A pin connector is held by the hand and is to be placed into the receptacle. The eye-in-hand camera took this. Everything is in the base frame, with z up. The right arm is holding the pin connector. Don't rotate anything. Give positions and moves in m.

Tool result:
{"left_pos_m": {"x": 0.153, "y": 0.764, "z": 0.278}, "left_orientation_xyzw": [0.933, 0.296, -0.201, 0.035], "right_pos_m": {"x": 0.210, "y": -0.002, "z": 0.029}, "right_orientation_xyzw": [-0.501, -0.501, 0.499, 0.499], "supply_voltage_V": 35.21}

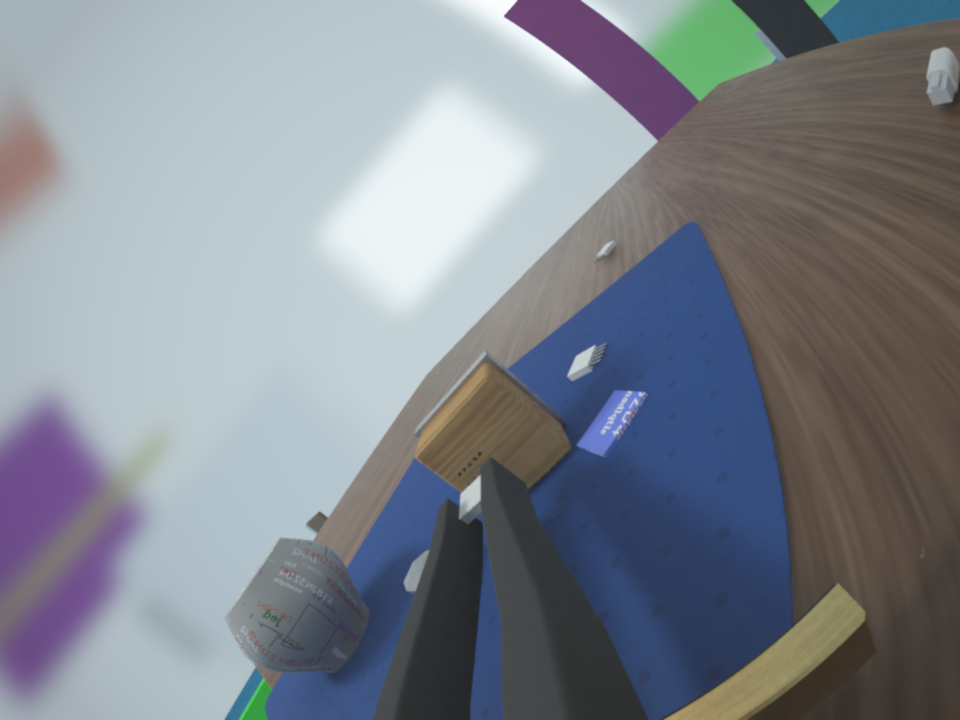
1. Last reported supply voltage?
35.21 V
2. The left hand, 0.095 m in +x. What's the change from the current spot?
{"x": 0.095, "y": 0.000, "z": 0.000}
